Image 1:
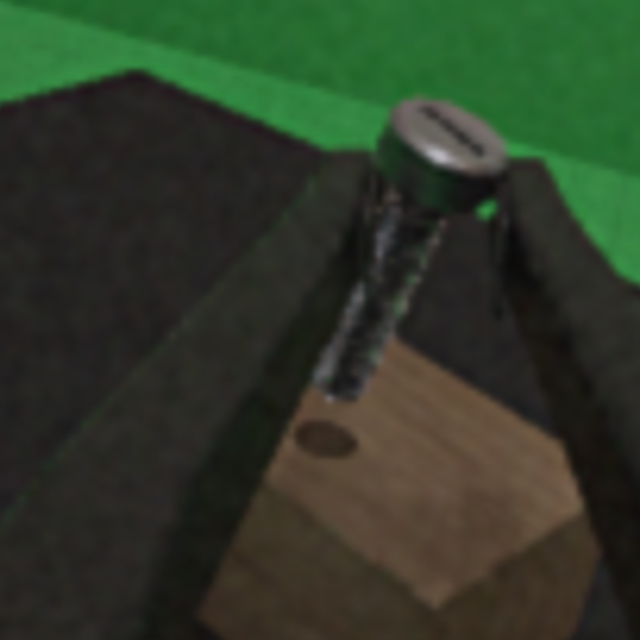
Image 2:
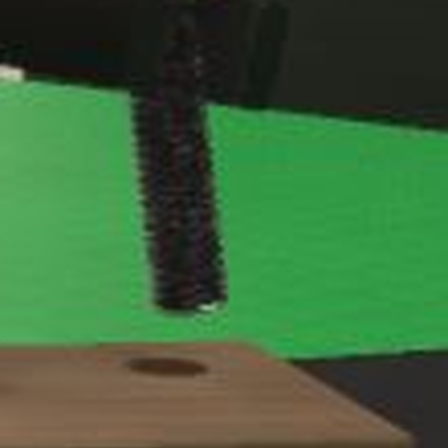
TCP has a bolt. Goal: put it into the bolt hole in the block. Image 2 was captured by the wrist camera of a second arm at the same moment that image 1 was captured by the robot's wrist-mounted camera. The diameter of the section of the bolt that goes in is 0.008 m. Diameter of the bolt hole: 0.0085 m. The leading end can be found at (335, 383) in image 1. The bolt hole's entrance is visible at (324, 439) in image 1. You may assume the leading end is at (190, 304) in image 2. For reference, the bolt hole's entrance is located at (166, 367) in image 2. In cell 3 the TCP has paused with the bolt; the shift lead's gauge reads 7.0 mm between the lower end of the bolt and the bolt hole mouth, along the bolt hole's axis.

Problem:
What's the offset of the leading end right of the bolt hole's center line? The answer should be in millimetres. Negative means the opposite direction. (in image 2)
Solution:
2
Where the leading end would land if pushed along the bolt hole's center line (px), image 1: (325, 429)
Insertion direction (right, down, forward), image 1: [-0.22, 0.91, 0.36]
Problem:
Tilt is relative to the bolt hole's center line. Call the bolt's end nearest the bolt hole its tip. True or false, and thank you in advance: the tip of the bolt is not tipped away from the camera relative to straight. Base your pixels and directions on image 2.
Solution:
False
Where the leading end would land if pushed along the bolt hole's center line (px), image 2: (186, 370)
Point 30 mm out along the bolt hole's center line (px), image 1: (369, 234)
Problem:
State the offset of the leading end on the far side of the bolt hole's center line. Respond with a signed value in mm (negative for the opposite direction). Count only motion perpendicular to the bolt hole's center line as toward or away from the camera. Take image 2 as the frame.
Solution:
-1
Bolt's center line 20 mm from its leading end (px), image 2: (168, 115)
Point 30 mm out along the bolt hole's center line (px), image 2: (184, 79)
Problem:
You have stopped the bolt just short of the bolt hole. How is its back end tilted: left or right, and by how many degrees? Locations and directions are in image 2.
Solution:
Left, 10°
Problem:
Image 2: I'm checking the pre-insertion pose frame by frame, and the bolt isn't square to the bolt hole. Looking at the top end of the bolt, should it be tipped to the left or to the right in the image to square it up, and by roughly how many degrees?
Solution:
To the right, about 10°
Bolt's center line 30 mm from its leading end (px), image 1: (422, 196)
